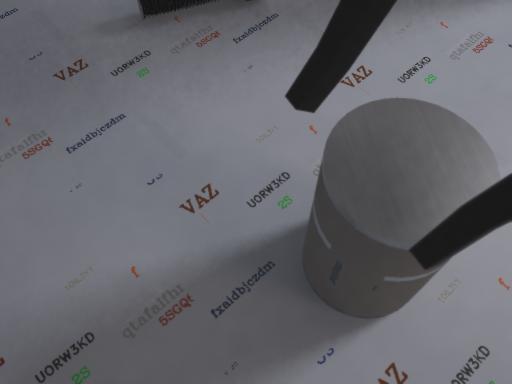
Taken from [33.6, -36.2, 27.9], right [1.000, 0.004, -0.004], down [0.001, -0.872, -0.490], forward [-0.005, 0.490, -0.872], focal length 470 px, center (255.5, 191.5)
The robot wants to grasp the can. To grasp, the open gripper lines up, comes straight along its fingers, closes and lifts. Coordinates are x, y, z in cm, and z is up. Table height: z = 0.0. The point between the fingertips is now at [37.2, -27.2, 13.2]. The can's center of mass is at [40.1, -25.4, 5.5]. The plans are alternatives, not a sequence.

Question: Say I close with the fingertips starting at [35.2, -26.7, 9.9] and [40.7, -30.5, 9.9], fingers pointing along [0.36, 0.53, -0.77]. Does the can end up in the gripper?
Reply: No.

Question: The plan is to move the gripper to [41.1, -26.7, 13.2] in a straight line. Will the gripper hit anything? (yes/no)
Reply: no

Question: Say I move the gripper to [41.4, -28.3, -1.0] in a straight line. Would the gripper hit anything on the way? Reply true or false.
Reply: true
